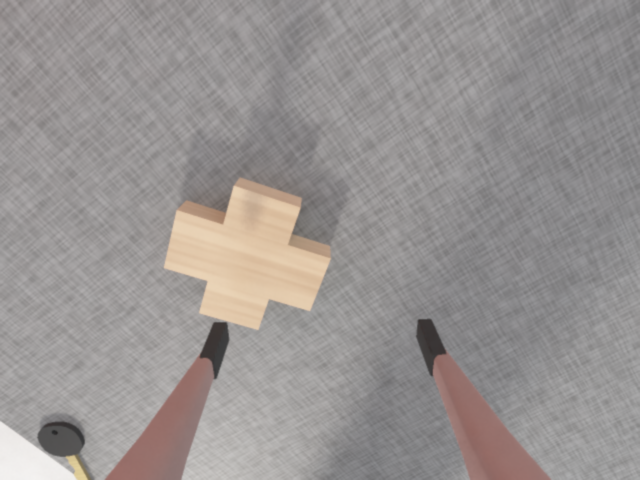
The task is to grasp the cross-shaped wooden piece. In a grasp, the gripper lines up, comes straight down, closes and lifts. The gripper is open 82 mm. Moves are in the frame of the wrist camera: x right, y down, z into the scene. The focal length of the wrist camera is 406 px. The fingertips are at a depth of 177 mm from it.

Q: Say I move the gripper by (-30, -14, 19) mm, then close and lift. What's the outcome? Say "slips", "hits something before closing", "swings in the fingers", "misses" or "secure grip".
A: secure grip

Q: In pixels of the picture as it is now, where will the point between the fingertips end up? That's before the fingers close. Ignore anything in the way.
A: (261, 291)

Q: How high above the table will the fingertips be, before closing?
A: 11 mm

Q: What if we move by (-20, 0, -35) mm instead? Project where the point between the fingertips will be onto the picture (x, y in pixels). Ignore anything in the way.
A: (266, 351)

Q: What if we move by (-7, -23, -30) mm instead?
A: (304, 284)

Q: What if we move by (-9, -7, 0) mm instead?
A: (301, 313)
